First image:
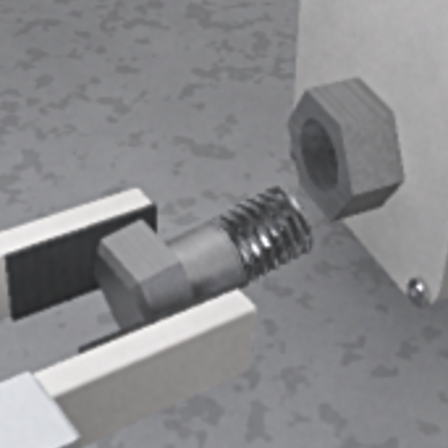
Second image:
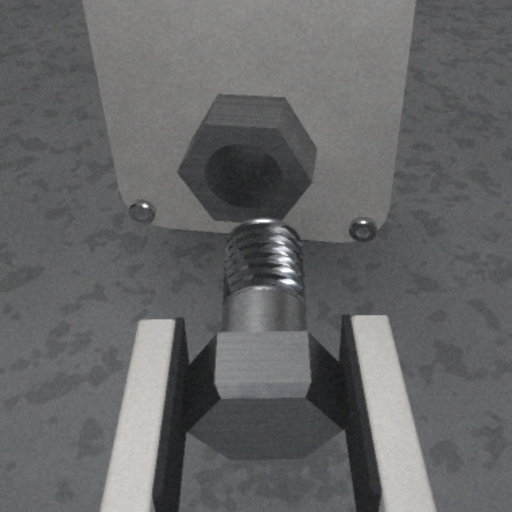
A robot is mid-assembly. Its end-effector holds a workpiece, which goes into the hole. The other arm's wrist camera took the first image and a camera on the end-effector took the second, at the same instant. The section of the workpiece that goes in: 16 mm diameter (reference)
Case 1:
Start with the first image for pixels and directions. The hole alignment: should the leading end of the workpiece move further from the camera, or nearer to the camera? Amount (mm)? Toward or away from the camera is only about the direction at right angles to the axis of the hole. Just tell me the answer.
2.7 mm nearer

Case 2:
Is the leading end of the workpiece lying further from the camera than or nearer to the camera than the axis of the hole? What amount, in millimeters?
2.7 mm further

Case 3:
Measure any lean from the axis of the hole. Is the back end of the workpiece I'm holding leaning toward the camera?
Yes.

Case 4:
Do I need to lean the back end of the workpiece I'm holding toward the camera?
No.

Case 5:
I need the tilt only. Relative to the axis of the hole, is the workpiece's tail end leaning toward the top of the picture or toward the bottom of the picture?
Down

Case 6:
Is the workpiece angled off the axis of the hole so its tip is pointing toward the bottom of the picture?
No

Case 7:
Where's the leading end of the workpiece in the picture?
(292, 218)

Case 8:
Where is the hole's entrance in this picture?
(318, 156)

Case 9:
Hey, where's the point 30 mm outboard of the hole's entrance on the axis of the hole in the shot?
(186, 192)

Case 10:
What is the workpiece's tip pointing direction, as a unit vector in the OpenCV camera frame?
[0.79, -0.45, 0.41]

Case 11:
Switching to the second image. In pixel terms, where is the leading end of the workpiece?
(263, 241)

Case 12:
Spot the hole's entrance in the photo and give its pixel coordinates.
(243, 177)

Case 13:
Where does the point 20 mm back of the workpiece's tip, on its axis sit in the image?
(264, 323)

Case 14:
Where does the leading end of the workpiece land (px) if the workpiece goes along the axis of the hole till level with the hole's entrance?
(269, 216)

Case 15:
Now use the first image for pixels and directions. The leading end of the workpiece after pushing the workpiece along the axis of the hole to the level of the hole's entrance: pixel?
(327, 208)
